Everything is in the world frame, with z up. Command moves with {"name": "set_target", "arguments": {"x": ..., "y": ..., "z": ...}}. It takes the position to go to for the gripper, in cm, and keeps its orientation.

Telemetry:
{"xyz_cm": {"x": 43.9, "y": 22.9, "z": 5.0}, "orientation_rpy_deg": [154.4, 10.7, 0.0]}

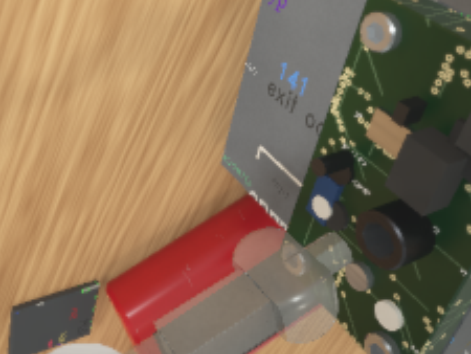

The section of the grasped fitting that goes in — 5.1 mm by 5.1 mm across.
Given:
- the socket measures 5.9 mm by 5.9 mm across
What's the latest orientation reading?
[154.4, 10.7, 0.0]
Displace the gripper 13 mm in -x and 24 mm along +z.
{"name": "set_target", "arguments": {"x": 42.6, "y": 22.9, "z": 7.4}}
